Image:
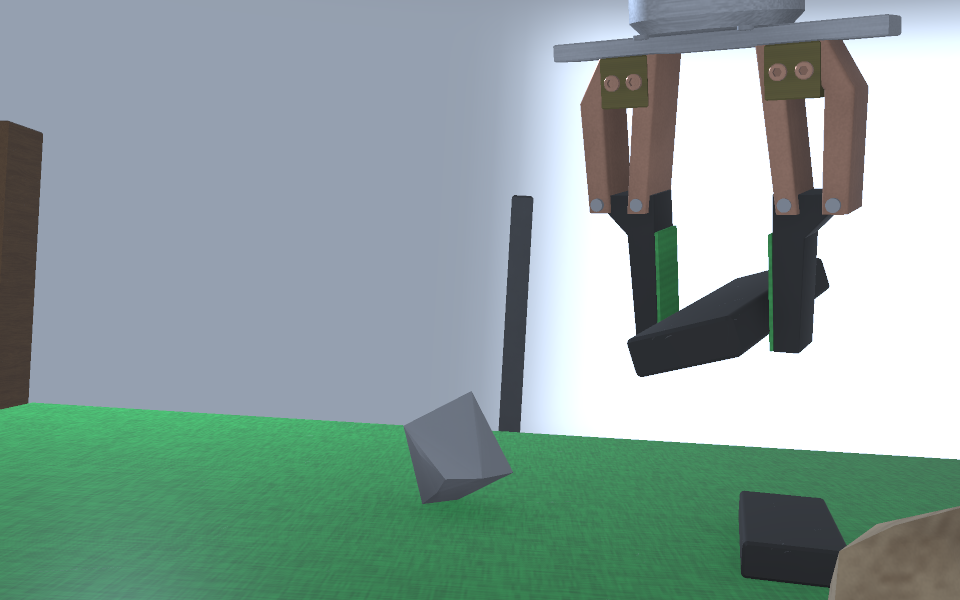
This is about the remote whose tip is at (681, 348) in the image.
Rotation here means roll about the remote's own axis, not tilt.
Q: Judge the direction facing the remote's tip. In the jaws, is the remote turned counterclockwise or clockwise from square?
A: counterclockwise
